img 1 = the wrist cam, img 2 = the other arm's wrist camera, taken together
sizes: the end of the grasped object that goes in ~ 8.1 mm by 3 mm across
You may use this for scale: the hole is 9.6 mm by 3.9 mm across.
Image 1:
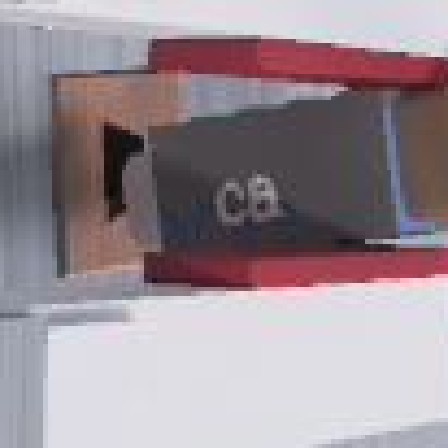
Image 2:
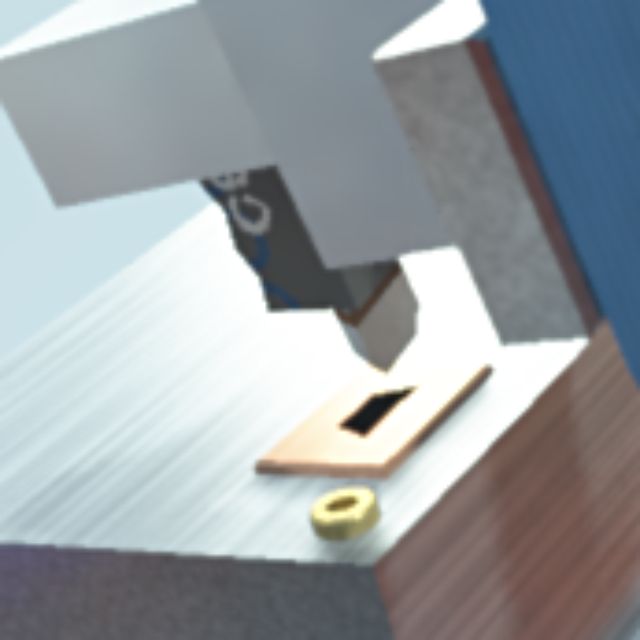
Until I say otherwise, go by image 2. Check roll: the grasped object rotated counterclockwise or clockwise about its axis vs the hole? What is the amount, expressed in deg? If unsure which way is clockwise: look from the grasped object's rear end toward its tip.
3° clockwise
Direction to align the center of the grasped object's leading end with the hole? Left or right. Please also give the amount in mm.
2.7 mm left
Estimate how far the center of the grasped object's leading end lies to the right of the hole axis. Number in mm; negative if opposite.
+2.7
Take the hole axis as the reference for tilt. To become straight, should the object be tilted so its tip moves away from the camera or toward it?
It should be tilted so its tip moves toward the camera.
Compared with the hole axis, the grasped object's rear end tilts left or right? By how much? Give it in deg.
9° left
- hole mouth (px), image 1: (124, 170)
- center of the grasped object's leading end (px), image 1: (134, 202)
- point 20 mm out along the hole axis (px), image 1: (268, 190)
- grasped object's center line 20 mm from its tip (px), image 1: (291, 178)
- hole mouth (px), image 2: (374, 410)
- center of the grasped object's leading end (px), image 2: (393, 355)
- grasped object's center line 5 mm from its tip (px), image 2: (369, 305)
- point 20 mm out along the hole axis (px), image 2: (307, 175)
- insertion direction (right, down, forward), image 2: [0.22, 0.83, 0.51]
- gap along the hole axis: 3.6 mm
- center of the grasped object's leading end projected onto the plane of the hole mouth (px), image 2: (405, 396)
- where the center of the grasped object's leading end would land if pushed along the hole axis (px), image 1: (110, 199)
